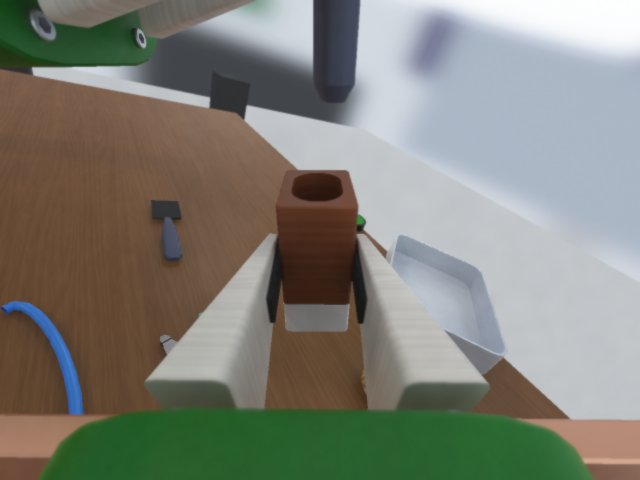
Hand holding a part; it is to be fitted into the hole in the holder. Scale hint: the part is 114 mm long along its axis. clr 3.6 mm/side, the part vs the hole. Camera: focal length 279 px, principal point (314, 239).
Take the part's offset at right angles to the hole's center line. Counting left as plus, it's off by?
-4 mm

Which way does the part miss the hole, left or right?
right

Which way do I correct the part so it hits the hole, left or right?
left
